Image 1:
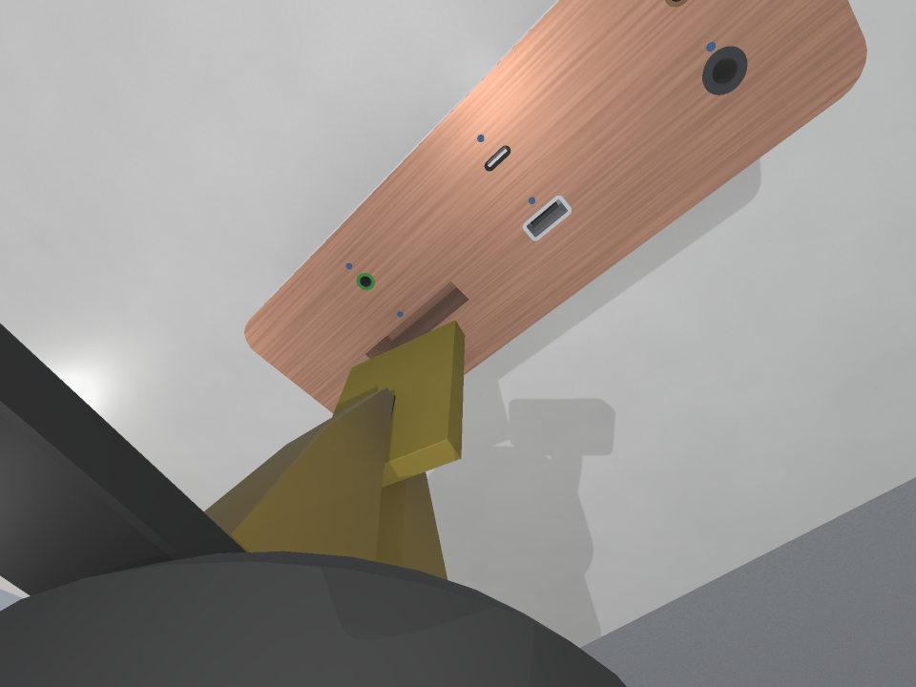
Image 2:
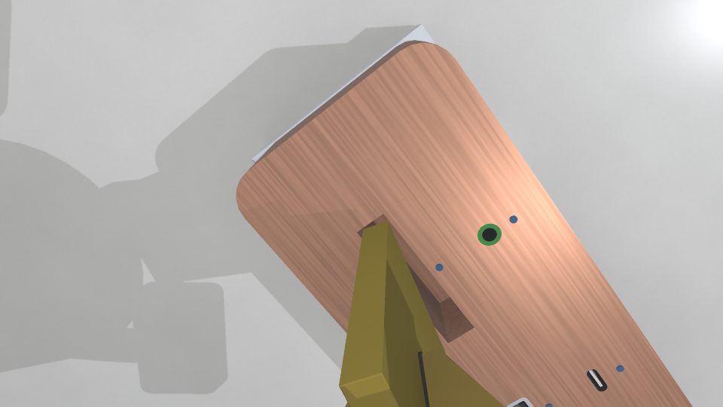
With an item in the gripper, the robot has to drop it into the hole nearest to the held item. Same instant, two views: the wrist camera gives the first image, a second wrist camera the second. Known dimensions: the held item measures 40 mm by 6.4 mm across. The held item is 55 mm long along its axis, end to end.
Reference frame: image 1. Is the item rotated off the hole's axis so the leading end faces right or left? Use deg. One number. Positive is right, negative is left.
-1
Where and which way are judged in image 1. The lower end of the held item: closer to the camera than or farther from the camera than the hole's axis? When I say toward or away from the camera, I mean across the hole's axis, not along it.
Farther
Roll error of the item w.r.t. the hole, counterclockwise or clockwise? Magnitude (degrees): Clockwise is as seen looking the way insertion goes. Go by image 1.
Clockwise, 14 degrees
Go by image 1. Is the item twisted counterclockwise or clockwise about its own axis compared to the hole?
Clockwise
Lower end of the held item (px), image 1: [407, 351]
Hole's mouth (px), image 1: [414, 328]
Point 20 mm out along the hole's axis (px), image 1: [406, 358]
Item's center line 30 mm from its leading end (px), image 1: [393, 409]
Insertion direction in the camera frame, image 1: [0.05, -0.49, 0.87]
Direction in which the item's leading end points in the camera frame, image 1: [0.03, -0.51, 0.86]
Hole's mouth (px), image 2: [417, 281]
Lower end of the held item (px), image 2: [406, 293]
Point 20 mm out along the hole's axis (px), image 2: [423, 322]
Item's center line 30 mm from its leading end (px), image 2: [409, 372]
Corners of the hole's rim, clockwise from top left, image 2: [356, 232], [383, 213], [474, 327], [448, 343]
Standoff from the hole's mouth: 9.8 mm
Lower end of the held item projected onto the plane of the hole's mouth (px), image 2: [404, 274]
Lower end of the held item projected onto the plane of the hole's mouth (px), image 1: [411, 337]
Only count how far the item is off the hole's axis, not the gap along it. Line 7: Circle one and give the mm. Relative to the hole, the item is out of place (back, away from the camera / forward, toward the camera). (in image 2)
Forward, toward the camera, 2.3 mm
